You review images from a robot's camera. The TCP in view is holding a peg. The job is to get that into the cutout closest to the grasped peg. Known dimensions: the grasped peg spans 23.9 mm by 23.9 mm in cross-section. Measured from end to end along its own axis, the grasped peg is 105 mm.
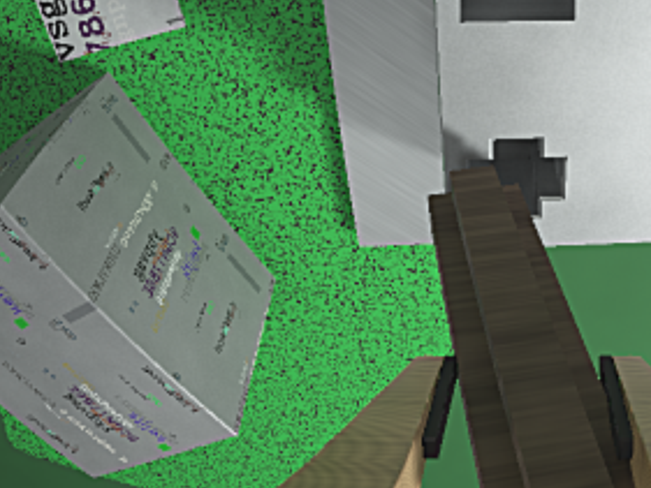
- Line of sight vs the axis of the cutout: 34°
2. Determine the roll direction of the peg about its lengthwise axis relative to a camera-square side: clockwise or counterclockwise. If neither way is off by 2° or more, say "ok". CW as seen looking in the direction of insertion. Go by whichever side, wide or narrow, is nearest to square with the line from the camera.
Clockwise
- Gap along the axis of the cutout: 8.5 mm
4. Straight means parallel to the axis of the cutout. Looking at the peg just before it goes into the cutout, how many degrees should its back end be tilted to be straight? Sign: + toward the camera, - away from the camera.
-6°
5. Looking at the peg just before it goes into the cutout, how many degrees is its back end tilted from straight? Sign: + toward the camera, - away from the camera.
+6°
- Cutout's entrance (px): (516, 180)
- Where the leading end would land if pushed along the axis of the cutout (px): (473, 189)
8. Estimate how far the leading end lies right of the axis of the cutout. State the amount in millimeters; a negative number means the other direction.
-11.9
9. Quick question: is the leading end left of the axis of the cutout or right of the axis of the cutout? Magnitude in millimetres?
Left, 11.9 mm
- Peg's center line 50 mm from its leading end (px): (508, 327)
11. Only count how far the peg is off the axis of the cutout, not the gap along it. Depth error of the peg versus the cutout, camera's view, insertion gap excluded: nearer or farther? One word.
farther
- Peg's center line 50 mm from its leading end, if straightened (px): (479, 348)
